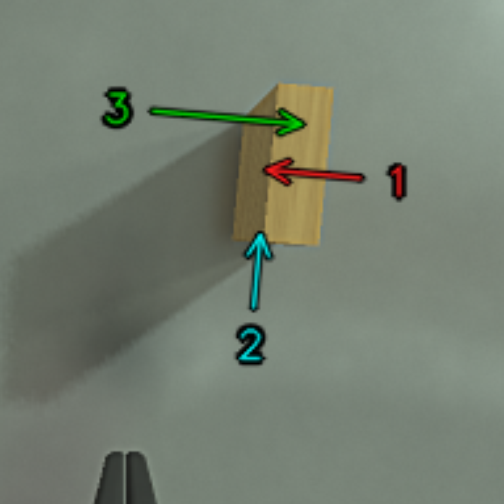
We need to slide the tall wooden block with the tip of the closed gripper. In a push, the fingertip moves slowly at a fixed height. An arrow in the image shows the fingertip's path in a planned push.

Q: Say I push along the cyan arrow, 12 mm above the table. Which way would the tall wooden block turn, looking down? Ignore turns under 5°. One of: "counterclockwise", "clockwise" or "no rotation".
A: no rotation
